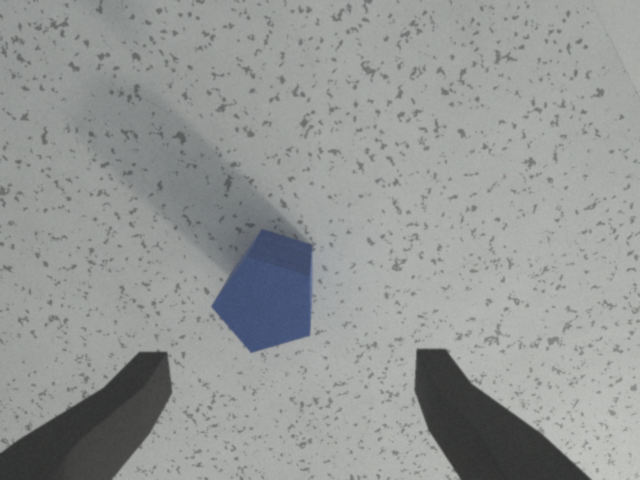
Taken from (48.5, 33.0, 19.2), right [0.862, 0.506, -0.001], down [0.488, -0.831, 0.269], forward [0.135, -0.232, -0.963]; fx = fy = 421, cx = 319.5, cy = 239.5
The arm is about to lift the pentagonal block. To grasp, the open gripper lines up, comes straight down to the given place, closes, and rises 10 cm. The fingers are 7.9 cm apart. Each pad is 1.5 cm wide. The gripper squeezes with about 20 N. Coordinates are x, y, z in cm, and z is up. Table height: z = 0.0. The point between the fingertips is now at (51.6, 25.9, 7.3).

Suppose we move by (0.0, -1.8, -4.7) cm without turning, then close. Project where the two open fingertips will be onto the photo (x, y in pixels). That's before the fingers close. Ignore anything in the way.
(188, 342) and (368, 340)

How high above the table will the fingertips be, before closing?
2.6 cm

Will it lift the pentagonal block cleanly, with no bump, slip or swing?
No
